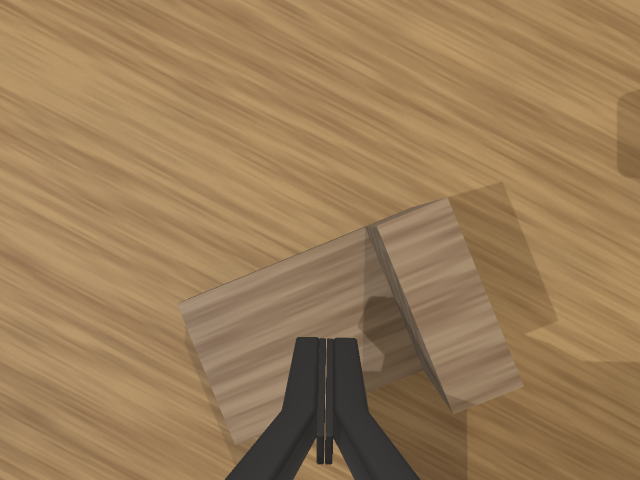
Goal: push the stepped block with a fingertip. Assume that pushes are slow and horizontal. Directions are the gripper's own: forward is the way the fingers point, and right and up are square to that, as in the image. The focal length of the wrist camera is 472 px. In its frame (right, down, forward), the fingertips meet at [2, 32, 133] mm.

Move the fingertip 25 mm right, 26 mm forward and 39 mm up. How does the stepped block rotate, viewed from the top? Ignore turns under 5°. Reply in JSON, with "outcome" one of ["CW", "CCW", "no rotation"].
{"outcome": "CW"}

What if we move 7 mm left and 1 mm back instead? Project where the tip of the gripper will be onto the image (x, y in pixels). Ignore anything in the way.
[300, 354]

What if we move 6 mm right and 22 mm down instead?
[345, 400]

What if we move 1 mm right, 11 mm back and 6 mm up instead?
[331, 371]

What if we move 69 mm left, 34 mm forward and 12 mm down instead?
[135, 297]

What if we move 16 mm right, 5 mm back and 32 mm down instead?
[377, 437]
